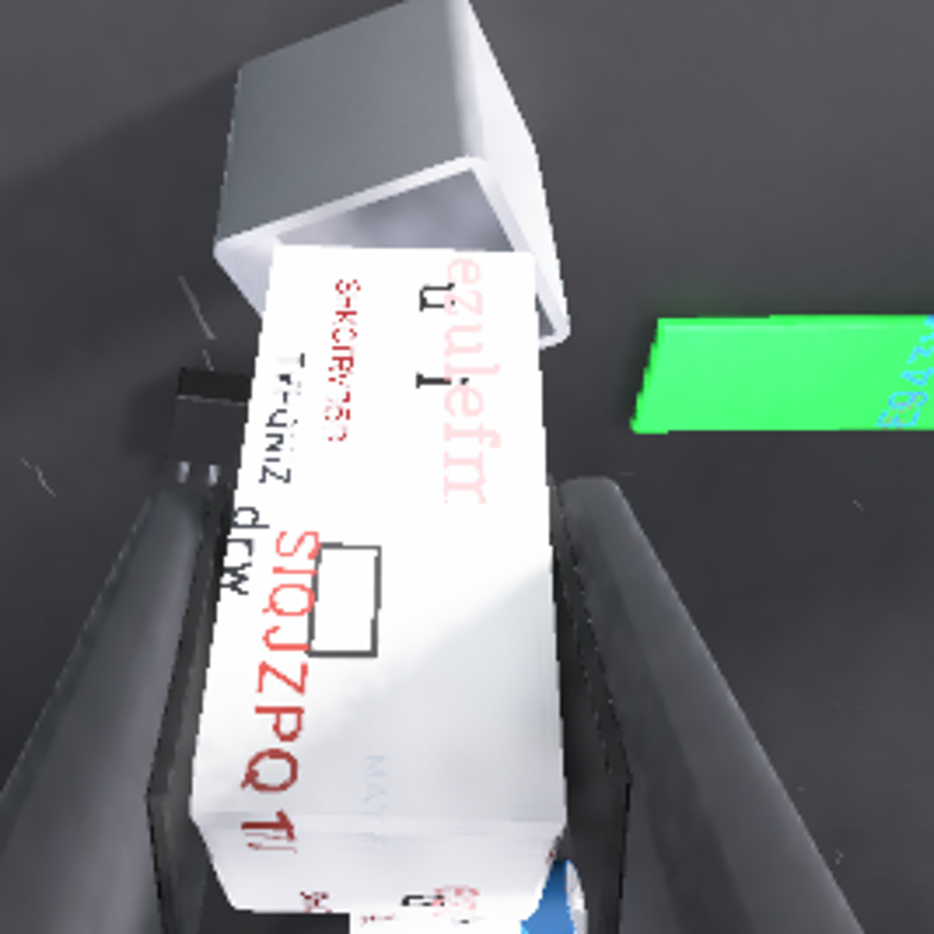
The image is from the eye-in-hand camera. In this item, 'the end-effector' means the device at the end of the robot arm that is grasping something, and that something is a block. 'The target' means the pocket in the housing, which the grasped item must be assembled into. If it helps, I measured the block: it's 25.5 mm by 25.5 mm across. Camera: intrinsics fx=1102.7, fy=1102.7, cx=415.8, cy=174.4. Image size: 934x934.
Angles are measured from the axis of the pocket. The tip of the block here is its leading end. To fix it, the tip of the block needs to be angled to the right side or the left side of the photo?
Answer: It needs to be angled to the left side.
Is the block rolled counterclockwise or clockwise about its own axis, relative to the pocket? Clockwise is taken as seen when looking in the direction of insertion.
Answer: clockwise
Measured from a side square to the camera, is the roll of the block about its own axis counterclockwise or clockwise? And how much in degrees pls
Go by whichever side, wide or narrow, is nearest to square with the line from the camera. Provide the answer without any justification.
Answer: 1.6° counterclockwise
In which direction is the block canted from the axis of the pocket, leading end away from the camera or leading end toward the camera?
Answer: toward
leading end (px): (404, 321)
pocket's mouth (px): (399, 294)
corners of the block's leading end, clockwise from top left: (284, 245), (523, 252), (507, 387), (300, 381)
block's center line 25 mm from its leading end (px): (394, 540)
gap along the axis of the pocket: 4.4 mm
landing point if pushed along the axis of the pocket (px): (402, 291)
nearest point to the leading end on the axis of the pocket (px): (401, 324)
